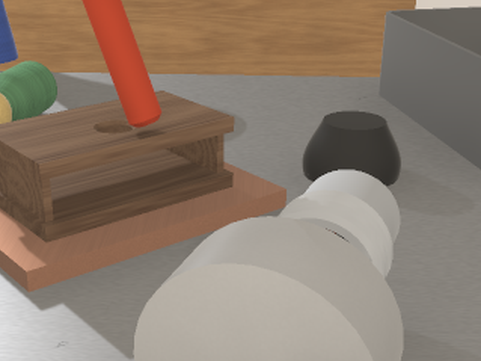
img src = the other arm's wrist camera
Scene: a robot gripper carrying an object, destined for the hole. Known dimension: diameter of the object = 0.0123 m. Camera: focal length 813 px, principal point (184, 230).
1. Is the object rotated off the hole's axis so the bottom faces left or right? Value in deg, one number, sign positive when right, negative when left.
18
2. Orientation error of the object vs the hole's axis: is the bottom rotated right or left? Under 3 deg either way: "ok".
right
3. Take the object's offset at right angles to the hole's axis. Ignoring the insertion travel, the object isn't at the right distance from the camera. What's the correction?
Move it farther from the camera.
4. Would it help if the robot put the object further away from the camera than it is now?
Yes
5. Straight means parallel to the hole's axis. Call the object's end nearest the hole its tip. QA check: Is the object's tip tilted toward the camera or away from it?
The tip is tilted 9° toward the camera.
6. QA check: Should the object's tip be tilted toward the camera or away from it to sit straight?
The tip should be tilted 9° away from the camera.
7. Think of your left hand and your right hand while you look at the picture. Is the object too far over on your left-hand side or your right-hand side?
It's too far over on the right-hand side.
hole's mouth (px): (114, 126)
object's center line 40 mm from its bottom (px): (106, 12)
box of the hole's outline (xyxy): [96, 121, 132, 132]
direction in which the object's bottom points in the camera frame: [0.34, 0.90, 0.28]
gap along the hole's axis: 2.9 mm
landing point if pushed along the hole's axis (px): (147, 131)
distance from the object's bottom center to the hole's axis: 13.3 mm
